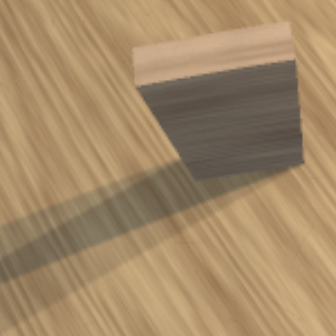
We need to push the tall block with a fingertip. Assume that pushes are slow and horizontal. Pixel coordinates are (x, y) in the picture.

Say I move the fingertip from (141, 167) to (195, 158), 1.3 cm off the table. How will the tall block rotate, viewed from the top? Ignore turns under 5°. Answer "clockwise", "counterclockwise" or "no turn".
no turn
